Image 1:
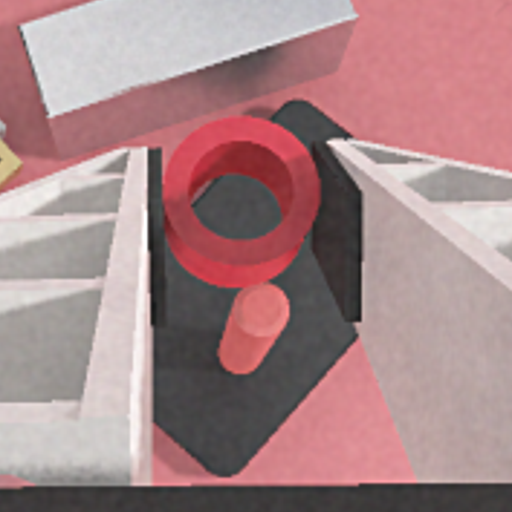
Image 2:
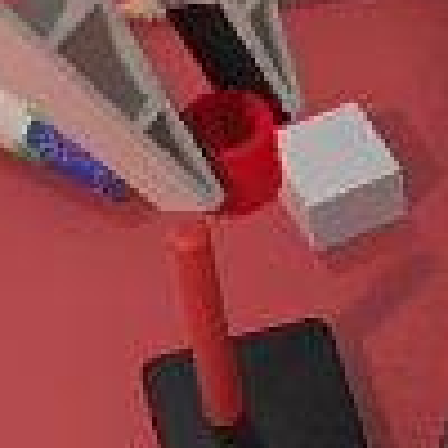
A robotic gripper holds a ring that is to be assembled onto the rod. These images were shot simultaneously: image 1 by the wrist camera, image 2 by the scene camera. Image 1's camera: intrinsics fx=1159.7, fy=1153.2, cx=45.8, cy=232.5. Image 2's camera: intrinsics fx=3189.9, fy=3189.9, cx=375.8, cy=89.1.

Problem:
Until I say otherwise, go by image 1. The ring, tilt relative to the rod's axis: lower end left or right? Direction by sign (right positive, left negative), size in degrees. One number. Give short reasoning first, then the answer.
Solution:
Lower end at (234, 219)
10 mm back along its center line: (238, 201)
If it were straight, that would be at (238, 201)
The difference has a component of 0.0 px left
At about 7.75 px/mm, that's 0.0 / 7.75 = 0.0 mm
Its upper end leans asin(0.0 / 10) = 0° that way
So: 0

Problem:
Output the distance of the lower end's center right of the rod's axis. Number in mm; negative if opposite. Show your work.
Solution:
Lower end at (234, 219), rod at (261, 308)
Gap along the axis ≈ 15.1 mm
Pushed straight on, it lands at (229, 241)
Its miss has a component of 30.1 px left
Scale that way ≈ 6.73 px/mm
Offset = 30.1 / 6.73 = 4.5 mm
So: -4.5

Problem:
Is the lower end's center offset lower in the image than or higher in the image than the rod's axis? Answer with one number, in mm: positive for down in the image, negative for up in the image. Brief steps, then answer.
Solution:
Lower end at (234, 219), rod at (261, 308)
Gap along the axis ≈ 15.1 mm
Pushed straight on, it lands at (229, 241)
Its miss has a component of 67.1 px up in the image
Scale that way ≈ 6.51 px/mm
Offset = 67.1 / 6.51 = 10.3 mm
So: -10.3
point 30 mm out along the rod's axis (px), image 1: (279, 271)
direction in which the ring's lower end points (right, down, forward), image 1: [0.11, 0.22, 0.97]
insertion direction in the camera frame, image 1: [0.11, 0.22, 0.97]
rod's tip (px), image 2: (188, 229)
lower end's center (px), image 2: (234, 181)
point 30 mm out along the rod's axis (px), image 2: (168, 125)
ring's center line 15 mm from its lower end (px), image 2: (224, 129)
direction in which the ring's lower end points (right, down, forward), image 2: [0.09, 0.70, 0.71]
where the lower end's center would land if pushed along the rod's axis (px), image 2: (243, 233)
